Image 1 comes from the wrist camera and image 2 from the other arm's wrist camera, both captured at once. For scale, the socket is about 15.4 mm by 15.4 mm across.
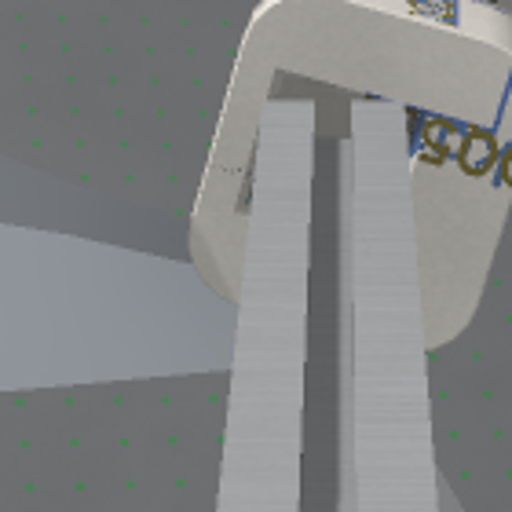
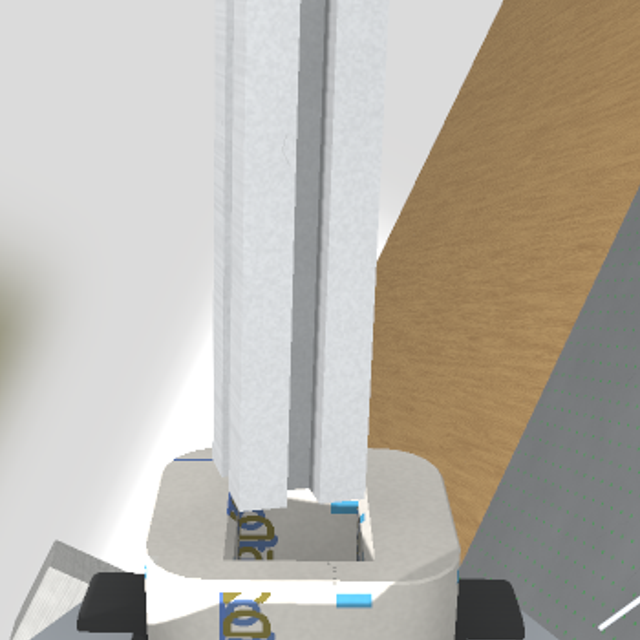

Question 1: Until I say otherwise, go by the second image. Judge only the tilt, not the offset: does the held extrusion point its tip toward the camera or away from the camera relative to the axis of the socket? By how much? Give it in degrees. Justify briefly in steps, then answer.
If it were straight, the held extrusion would be seen about 62° from end-on
It's seen about 65° from end-on
Its back end leans 65 - 62 = 3° away from the camera, so its tip points toward the camera
Final answer: Toward, 3 degrees

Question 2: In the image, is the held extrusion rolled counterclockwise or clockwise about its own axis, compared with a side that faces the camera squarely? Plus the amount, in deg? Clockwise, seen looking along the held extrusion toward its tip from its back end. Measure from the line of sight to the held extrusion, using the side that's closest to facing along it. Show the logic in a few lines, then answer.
Across its tip, its midline runs from (225, 483) to (344, 472)
Square to the camera, that would run from (223, 476) to (347, 479)
So it's rolled about 16° counterclockwise
Final answer: Counterclockwise, 16 degrees

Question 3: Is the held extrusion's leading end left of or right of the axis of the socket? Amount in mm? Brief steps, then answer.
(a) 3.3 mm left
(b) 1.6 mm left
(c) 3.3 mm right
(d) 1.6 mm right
Tip at (285, 478), socket at (298, 521)
Gap along the axis ≈ 5.9 mm
Pushed straight in, it lands at (285, 520)
Its miss has a component of 13.3 px left
Scale that way ≈ 8.15 px/mm
Offset = 13.3 / 8.15 = 1.6 mm
Final answer: b

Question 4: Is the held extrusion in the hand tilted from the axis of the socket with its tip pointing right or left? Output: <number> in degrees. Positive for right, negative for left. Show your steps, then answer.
Tip at (285, 478)
50 mm back along its center line: (297, 55)
If it were straight, that would be at (289, 57)
The difference has a component of 7.9 px right
At about 9.35 px/mm, that's 7.9 / 9.35 = 0.8 mm
Its back end leans asin(0.8 / 50) = 1° that way, so its tip points left
Final answer: -1

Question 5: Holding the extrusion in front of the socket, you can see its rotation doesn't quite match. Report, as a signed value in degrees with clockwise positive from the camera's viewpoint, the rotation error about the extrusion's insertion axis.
-16 degrees
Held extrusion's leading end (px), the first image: (333, 167)
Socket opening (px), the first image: (331, 163)
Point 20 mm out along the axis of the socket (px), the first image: (319, 225)
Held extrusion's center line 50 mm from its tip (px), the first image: (330, 368)
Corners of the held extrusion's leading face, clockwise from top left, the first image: (262, 100), (404, 100), (402, 233), (263, 232)
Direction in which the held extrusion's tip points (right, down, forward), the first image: [0.03, -0.26, 0.97]
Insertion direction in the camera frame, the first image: [0.08, -0.23, 0.97]
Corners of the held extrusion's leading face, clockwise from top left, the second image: (212, 458), (326, 448), (364, 499), (239, 511)
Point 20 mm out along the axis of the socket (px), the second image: (300, 371)
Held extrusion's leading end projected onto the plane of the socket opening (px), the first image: (336, 150)
